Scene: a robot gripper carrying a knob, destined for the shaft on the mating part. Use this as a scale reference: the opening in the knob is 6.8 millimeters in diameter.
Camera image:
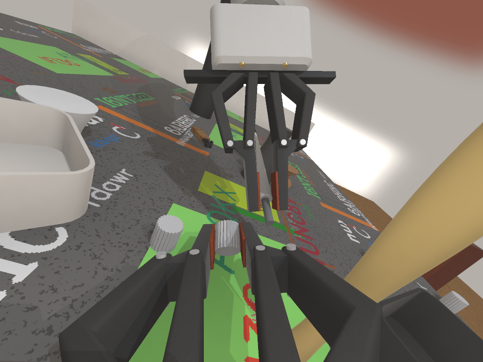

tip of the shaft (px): x=269, y=223
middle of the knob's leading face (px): x=227, y=225
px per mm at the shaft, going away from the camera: 0.7
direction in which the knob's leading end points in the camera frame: [-0.05, -0.77, 0.64]
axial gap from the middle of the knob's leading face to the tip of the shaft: 0.0015 m
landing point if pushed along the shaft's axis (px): x=227, y=224
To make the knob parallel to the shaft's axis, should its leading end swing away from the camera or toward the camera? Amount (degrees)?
5° away
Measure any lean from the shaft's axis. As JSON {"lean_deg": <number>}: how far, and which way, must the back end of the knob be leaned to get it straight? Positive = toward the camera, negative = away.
{"lean_deg": 5}
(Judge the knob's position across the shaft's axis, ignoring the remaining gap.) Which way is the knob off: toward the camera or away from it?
Toward the camera, 5.9 mm.
